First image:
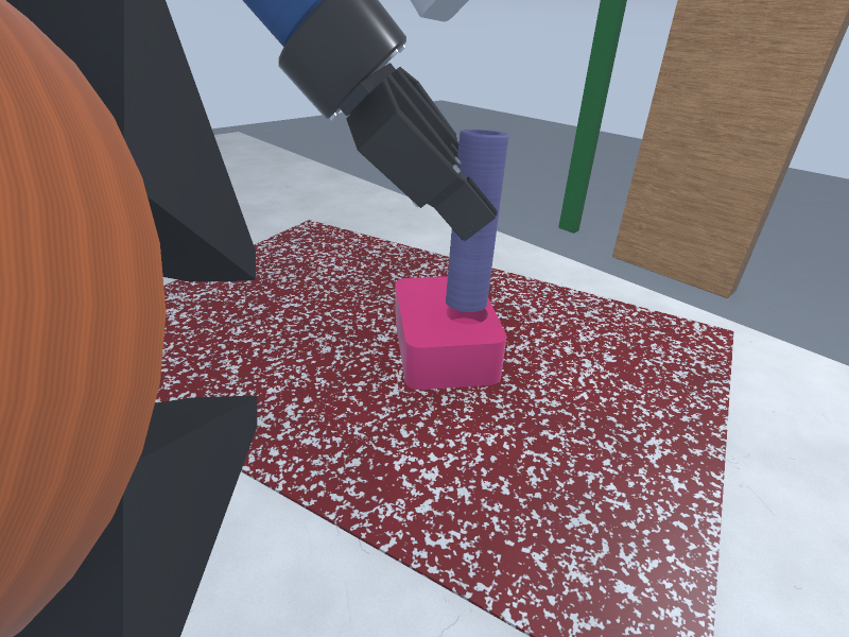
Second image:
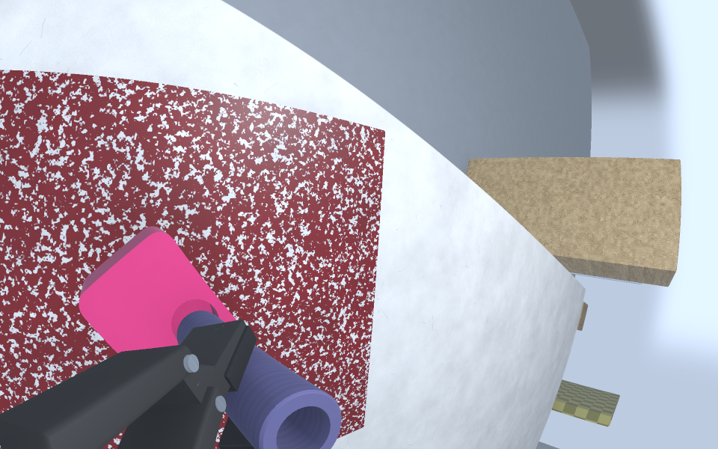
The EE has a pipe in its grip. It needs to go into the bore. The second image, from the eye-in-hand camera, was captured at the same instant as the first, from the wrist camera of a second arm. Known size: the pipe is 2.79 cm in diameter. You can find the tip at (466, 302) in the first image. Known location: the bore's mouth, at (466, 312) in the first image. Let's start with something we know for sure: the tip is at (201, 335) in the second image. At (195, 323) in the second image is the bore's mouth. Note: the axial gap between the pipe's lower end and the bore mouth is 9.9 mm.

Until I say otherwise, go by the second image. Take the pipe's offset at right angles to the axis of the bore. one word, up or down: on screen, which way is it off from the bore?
down
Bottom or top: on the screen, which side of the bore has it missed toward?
bottom
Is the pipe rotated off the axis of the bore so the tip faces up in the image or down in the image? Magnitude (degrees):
down, 5°
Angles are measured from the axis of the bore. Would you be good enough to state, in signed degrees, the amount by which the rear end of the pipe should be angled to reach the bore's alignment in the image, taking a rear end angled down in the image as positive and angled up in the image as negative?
+5°
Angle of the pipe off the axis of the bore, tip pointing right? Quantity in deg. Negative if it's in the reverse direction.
0
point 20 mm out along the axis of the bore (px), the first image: (469, 287)
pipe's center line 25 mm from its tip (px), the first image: (470, 267)
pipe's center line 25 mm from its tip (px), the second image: (214, 349)
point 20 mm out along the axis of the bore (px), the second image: (205, 336)
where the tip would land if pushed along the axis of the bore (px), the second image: (196, 329)
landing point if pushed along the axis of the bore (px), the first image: (465, 315)
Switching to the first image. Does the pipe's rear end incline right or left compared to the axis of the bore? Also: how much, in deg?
right, 1°
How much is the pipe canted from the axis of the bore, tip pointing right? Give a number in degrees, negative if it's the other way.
-1
